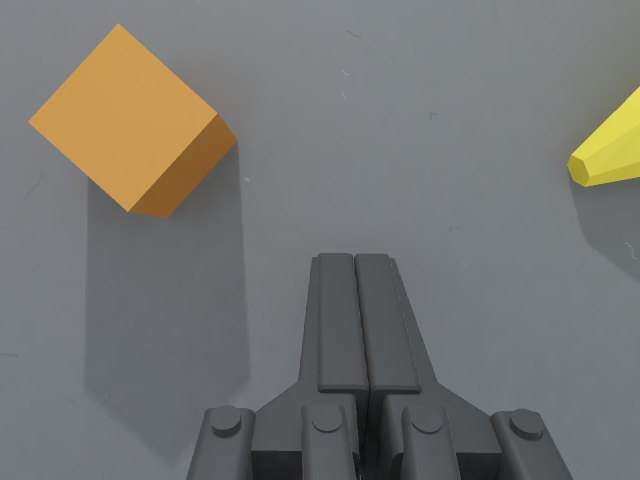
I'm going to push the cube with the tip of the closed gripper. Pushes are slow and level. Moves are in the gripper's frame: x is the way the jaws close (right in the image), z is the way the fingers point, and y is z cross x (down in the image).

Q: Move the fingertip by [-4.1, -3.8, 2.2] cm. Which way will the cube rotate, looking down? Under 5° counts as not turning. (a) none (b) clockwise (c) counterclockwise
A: c

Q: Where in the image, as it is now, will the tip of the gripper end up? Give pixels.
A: [191, 121]
